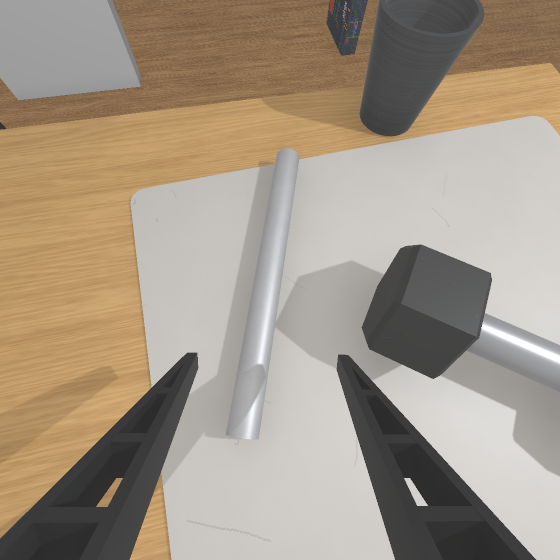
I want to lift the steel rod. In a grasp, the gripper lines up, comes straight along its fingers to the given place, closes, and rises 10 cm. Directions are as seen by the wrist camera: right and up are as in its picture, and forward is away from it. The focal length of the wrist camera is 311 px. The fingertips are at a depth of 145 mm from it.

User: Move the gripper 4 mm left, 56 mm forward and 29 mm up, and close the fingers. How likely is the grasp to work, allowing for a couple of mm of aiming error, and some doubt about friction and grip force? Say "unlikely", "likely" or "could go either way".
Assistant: could go either way

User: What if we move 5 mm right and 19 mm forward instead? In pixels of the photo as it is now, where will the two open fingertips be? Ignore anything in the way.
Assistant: (216, 351) and (339, 352)

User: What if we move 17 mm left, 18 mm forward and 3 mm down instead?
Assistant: (173, 356) and (298, 358)
